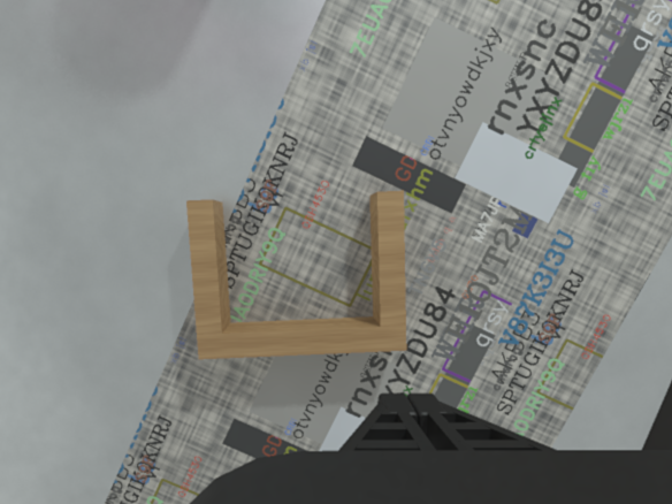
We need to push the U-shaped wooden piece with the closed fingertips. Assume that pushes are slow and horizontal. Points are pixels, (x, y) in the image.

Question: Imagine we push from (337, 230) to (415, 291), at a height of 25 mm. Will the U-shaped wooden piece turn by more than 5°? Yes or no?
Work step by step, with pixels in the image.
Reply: In the image, it goes mostly right.
The center of mass is at (300, 295).
The push's line passes above the center of mass.
Pushing right, above the center of mass, turns it clockwise.
Answer: Yes
